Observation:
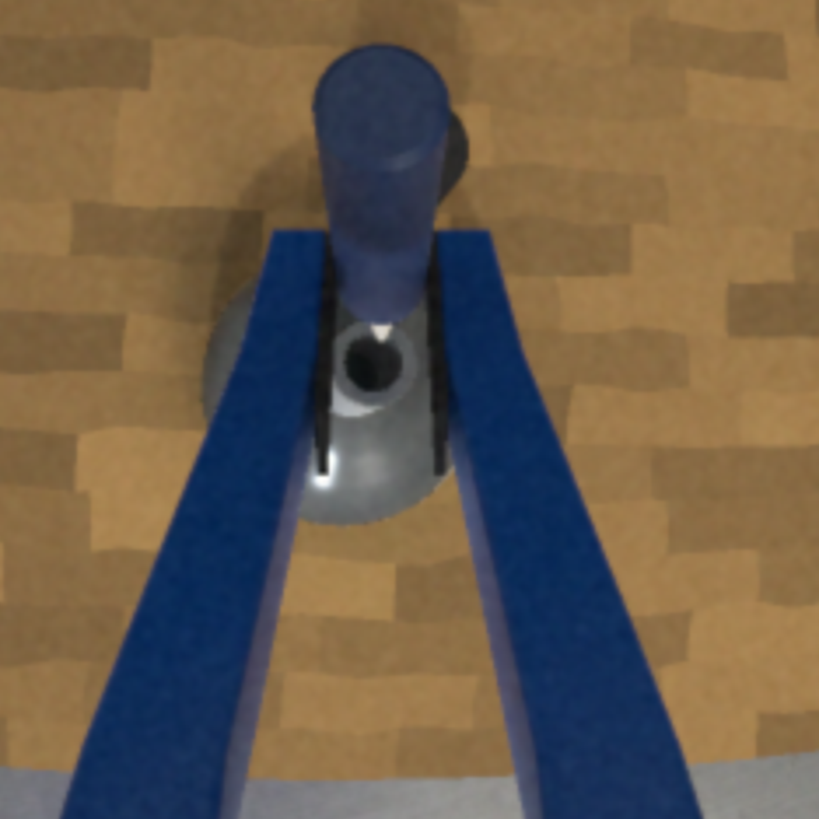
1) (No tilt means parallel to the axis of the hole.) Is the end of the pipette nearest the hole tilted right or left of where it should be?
right

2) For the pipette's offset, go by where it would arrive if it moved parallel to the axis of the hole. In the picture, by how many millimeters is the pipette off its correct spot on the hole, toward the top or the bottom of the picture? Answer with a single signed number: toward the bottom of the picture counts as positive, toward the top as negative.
-4 mm

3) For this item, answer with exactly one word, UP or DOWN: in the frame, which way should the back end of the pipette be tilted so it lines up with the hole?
DOWN

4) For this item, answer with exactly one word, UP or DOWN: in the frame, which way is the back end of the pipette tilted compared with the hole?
UP
